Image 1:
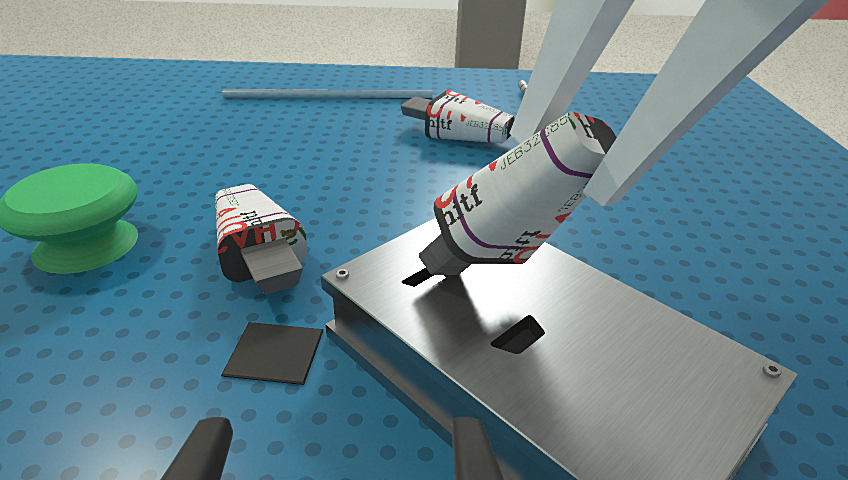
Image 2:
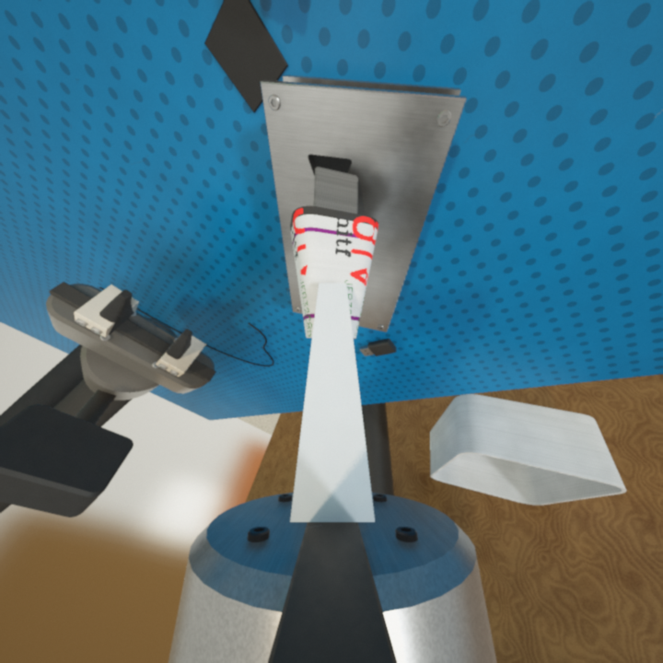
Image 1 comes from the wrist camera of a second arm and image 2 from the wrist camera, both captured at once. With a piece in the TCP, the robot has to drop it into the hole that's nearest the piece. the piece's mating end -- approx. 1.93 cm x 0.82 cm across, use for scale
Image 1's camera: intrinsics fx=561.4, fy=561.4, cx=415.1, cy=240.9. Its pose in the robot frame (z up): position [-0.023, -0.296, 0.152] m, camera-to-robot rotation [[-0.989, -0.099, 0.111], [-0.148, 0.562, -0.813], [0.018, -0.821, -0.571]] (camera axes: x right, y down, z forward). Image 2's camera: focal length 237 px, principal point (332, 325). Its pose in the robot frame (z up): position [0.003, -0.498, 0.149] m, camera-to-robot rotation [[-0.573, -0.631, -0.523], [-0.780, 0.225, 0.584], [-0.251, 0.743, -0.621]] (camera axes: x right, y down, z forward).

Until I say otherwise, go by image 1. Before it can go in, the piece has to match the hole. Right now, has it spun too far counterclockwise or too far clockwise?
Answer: clockwise
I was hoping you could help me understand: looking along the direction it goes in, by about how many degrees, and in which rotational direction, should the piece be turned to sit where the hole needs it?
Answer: 18° counterclockwise
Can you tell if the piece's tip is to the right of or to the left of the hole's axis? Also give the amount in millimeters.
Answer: Right, 4.0 mm
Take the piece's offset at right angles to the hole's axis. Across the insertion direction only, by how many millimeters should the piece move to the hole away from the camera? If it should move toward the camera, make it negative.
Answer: -1.3 mm
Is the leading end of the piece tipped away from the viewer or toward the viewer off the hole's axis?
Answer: Away
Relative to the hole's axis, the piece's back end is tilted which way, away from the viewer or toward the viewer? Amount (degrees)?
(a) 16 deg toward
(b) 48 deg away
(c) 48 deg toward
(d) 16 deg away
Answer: a
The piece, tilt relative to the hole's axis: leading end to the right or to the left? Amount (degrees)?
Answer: Left, 33 deg
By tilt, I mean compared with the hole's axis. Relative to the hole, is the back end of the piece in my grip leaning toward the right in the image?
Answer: Yes
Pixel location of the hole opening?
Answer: (429, 275)
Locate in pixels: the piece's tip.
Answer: (441, 265)
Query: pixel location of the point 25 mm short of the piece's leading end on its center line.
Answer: (486, 227)
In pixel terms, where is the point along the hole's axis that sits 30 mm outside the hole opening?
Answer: (432, 202)
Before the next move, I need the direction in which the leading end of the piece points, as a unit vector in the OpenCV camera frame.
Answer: [-0.54, 0.51, 0.67]
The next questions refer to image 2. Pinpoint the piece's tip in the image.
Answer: (334, 177)
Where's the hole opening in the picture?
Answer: (329, 168)
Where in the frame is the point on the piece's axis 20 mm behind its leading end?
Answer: (333, 220)
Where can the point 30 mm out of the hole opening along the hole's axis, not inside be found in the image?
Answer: (308, 194)
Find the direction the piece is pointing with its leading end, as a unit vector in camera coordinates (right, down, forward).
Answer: [0.02, -0.99, 0.11]
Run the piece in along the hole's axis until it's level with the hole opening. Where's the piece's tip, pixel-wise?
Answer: (337, 174)
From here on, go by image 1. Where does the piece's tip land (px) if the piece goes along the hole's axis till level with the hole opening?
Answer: (441, 274)
